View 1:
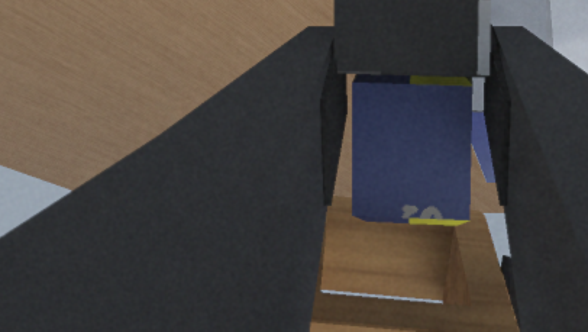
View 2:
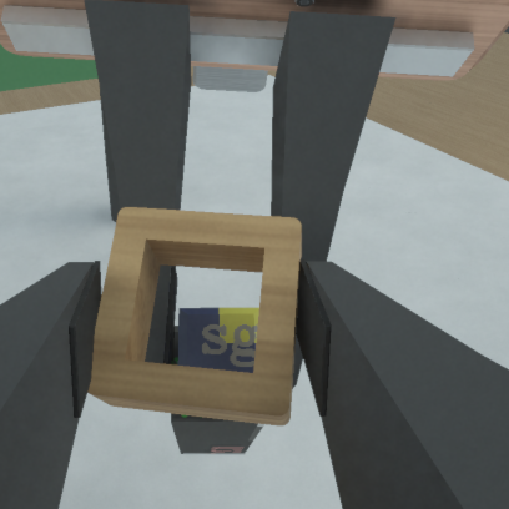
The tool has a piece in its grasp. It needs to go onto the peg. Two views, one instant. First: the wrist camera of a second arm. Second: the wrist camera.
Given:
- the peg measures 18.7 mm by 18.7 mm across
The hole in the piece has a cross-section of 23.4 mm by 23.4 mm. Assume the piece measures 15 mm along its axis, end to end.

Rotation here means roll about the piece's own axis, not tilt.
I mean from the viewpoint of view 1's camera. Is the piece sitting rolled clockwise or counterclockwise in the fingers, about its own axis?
Counterclockwise

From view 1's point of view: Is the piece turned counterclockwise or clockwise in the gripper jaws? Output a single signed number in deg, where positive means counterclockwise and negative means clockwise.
8
